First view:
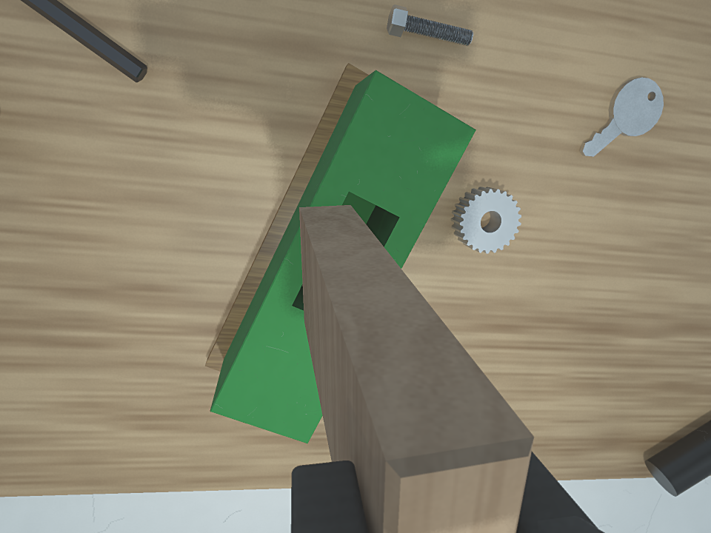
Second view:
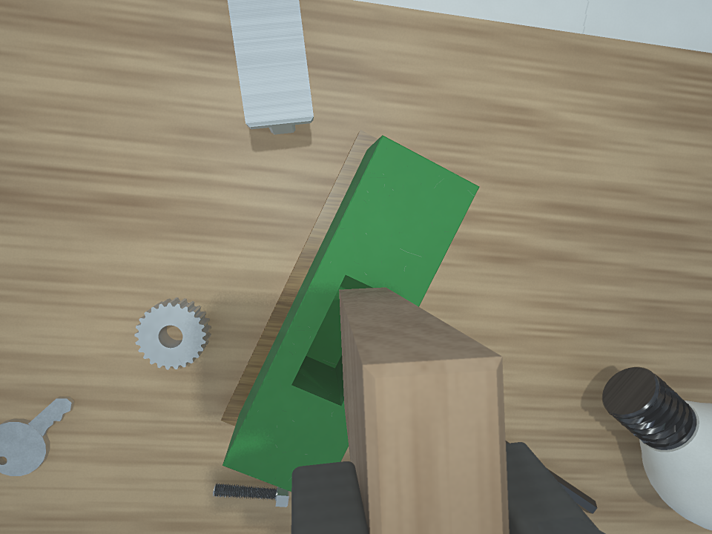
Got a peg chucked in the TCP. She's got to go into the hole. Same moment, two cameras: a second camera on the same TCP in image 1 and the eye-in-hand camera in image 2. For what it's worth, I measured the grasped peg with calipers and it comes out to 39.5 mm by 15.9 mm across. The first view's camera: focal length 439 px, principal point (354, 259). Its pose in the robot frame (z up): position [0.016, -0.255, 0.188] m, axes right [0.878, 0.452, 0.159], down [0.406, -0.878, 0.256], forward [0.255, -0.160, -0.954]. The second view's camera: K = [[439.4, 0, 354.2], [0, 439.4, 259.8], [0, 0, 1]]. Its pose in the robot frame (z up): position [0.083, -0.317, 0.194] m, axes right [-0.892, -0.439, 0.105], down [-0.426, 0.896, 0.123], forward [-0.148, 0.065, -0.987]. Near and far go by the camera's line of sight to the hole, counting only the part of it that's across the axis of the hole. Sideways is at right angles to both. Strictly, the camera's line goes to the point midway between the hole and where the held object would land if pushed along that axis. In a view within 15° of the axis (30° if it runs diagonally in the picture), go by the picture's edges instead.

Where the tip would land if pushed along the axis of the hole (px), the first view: (324, 261)
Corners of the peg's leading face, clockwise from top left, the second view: (342, 292), (382, 290), (386, 398), (347, 401)
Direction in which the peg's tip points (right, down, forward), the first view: [-0.20, -0.36, 0.91]
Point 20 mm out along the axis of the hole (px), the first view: (354, 279)

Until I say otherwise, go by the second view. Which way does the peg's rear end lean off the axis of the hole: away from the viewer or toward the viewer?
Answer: Toward

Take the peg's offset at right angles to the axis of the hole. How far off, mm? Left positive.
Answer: -6.5 mm

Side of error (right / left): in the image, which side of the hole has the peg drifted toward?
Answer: Right
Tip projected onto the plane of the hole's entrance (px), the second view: (363, 342)

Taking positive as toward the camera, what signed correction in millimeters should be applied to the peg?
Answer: +2.5 mm

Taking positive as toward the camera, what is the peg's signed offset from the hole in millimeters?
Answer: -2.5 mm
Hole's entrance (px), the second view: (343, 341)
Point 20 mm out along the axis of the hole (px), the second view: (348, 361)
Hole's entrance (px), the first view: (345, 261)

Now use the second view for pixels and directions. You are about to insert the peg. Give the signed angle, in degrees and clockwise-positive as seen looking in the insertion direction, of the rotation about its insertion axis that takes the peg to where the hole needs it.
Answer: +28°

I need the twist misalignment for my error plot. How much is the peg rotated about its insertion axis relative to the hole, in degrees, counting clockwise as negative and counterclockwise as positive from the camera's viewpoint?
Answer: 28°
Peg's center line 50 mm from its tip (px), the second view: (383, 392)
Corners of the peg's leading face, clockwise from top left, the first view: (302, 210), (346, 207), (346, 313), (307, 316)

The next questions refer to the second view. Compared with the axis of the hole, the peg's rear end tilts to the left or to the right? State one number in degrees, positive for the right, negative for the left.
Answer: 0

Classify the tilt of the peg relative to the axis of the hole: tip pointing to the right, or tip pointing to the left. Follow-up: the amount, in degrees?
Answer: 0°
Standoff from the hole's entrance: 4.4 mm
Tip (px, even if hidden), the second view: (364, 346)
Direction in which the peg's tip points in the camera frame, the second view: [-0.06, -0.02, 1.00]
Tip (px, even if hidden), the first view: (326, 264)
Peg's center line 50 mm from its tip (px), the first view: (357, 347)

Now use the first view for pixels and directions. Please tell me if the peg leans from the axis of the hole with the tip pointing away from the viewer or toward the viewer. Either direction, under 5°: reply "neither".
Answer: Toward

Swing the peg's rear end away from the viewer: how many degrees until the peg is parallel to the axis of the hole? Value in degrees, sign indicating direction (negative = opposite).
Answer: -7
